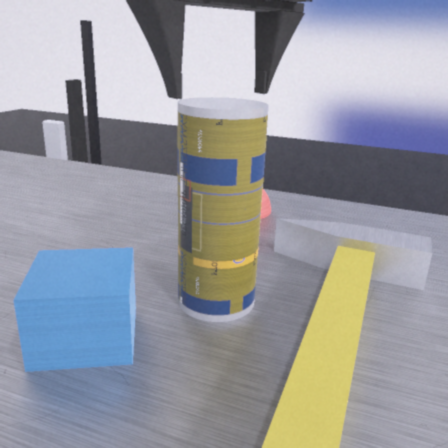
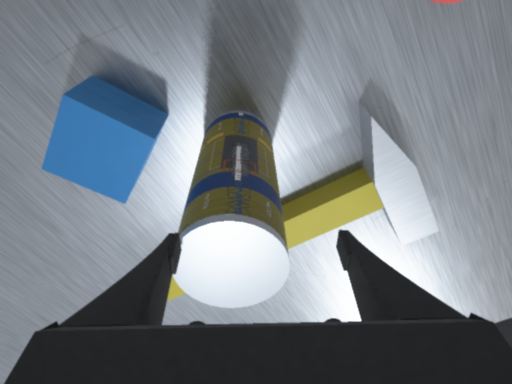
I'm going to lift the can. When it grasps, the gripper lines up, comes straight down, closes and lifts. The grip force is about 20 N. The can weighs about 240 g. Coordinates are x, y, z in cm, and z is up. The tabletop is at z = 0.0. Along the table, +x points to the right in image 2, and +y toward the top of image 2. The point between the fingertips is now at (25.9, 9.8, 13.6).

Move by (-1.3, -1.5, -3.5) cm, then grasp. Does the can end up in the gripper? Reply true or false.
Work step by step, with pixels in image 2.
Open fingertips: (170, 219) and (294, 217)
Their height above the table: 10.1 cm
Way in: clear.
The fingers overlap it by 3.3 cm from their tips.
Width at the pads: 5.2 cm
Once gripped, the pads press on it head-on.
Weight: about 240 g
Center of mass: (235, 189), 0.3 cm horizontally from the middle of where it's gripped
The pads can hold that.
Answer: true
